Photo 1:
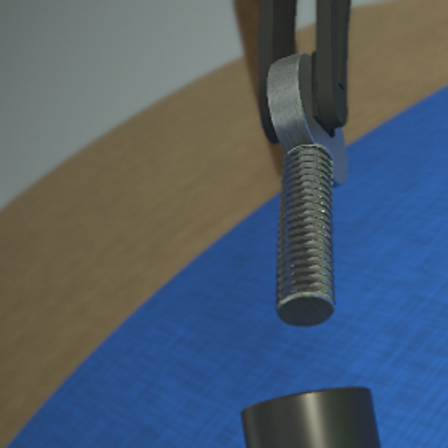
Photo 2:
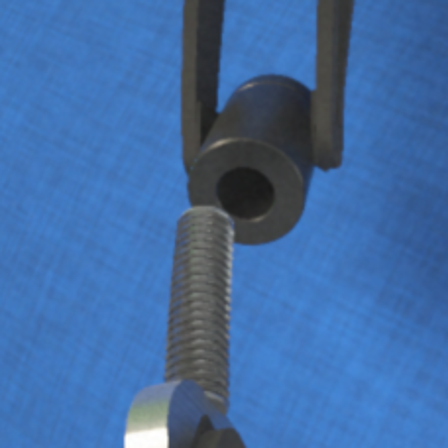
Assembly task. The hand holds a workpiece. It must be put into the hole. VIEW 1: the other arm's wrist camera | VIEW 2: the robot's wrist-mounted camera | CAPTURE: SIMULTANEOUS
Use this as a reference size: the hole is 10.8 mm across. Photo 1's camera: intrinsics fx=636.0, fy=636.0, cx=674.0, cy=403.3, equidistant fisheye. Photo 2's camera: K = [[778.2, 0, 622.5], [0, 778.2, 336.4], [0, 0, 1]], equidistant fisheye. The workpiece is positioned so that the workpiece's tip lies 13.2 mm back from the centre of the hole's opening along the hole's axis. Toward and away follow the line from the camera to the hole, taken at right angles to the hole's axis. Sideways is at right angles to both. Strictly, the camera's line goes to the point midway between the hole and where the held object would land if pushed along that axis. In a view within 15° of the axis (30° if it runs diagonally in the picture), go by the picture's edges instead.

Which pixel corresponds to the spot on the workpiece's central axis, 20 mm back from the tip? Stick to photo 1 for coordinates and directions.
(305, 214)

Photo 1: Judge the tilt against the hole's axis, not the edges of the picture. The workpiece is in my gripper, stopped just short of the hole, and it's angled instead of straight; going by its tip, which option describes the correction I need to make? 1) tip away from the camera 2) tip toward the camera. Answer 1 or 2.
1

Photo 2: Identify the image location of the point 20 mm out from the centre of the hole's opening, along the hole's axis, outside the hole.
(221, 261)

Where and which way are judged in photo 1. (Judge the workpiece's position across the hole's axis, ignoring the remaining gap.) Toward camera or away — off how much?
4 mm toward the camera.

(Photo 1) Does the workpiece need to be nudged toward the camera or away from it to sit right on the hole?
Away from it

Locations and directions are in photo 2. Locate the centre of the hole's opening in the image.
(245, 195)

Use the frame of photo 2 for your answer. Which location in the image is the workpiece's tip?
(205, 224)

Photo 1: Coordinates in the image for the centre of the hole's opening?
(305, 400)

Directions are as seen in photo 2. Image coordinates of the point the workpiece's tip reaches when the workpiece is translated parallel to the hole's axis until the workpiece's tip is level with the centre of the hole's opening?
(222, 183)

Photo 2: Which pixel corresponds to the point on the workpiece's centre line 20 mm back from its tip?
(198, 329)

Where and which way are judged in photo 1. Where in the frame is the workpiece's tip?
(305, 312)

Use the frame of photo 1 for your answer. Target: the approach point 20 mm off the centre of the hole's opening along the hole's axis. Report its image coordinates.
(290, 280)

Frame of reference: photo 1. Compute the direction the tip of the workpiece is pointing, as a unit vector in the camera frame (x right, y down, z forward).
[0.29, 0.91, -0.30]

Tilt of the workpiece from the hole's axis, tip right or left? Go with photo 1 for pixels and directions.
left

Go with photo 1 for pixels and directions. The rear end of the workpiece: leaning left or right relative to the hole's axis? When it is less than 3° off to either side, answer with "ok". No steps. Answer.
right

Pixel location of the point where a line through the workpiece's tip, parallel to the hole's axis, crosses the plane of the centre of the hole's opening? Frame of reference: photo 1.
(316, 395)
